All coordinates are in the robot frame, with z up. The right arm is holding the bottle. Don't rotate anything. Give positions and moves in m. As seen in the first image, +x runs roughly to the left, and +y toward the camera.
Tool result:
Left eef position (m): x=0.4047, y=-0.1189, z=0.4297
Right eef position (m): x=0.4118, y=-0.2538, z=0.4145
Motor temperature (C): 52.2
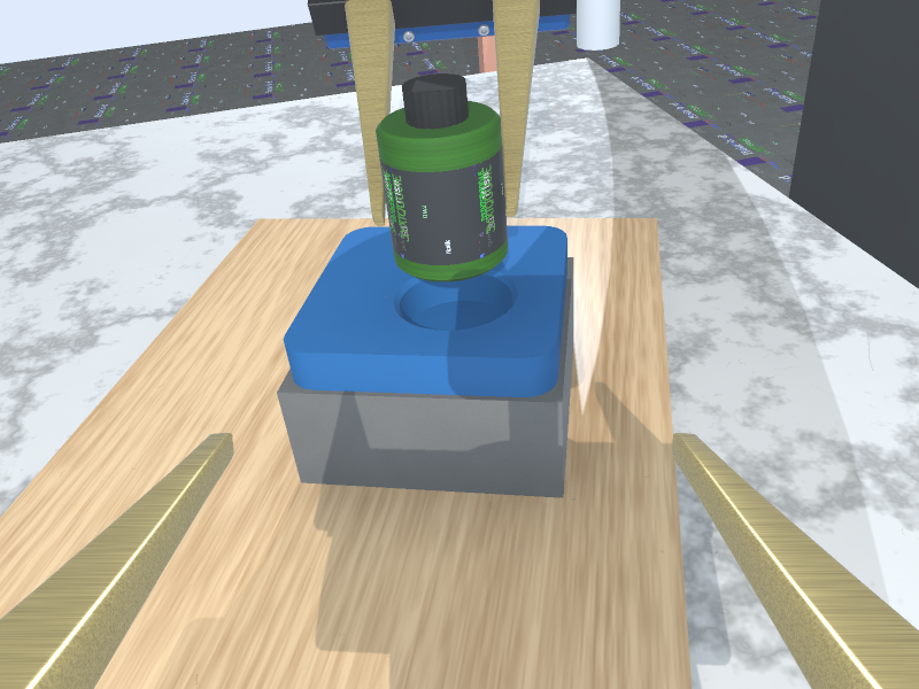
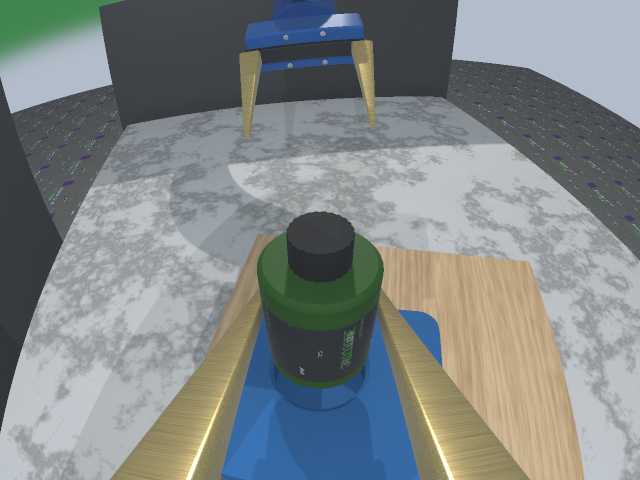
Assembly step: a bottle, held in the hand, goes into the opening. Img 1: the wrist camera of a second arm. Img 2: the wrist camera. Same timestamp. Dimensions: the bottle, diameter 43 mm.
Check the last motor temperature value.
52.2 C
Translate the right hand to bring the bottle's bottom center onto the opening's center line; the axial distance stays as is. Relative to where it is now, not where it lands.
x=0.0000, y=0.0008, z=0.0000
